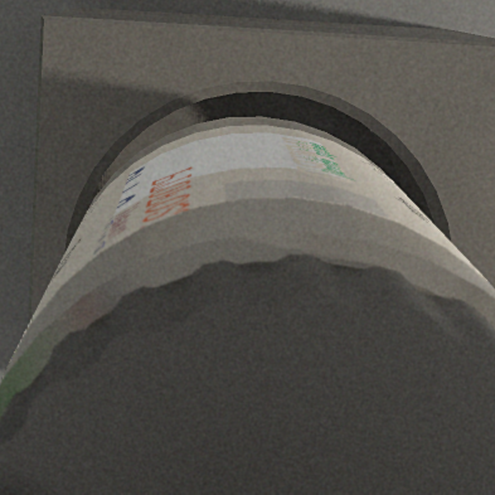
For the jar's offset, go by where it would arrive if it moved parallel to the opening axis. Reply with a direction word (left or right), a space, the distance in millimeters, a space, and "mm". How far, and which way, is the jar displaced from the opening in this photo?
left 2.1 mm
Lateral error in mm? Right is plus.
-2.1 mm
